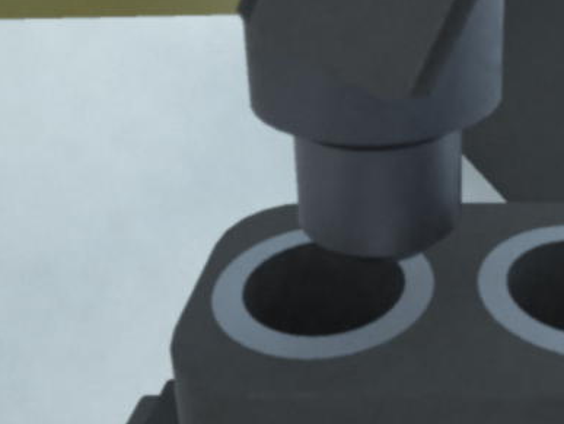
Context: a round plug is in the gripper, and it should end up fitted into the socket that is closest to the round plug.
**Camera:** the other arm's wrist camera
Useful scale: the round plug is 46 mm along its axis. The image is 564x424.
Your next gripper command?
Shift the round plug 5.4 mm left. Then slide it straight in.
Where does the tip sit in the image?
(381, 231)
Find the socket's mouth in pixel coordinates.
(324, 284)
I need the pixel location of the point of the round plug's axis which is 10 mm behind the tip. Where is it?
(378, 132)
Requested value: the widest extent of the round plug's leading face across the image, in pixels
112
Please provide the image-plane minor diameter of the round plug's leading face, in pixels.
60
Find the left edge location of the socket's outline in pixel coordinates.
(242, 290)
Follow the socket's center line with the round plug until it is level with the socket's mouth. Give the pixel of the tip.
(382, 277)
